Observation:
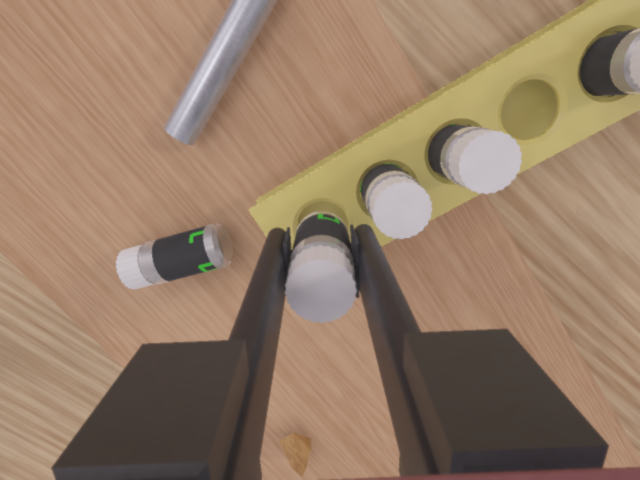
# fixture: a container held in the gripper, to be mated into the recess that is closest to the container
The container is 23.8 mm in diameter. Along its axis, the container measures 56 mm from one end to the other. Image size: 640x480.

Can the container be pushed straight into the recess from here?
Yes. It's lined up and straight, so slide it straight in.
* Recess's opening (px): x=322, y=227
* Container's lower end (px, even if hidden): x=322, y=235
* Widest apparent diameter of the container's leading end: 43 px
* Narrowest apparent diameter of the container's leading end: 40 px
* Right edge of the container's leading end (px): x=343, y=235
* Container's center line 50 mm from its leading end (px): x=320, y=283
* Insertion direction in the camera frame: [0.01, -0.34, 0.94]
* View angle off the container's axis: 19°
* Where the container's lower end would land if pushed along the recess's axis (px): x=322, y=227
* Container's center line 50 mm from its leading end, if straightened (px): x=321, y=283
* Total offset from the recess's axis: 0.2 mm
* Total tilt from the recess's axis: 0°
